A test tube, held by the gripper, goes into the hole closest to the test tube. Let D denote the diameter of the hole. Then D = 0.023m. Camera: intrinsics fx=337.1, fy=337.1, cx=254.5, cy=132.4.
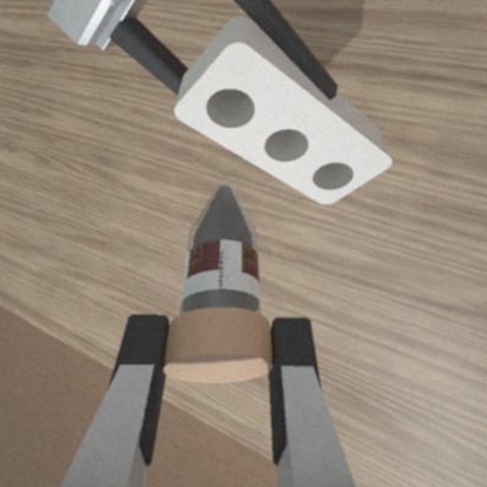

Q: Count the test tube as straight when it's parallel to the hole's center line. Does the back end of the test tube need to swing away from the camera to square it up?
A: No

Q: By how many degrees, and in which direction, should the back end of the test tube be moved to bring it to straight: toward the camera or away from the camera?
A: 2°, toward the camera

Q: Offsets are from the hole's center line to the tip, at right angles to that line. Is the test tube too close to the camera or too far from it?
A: Too close

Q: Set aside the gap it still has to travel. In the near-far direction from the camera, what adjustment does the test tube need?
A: Move it farther from the camera.

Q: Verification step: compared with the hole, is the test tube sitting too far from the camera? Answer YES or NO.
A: NO

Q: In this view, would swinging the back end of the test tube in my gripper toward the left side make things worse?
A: No
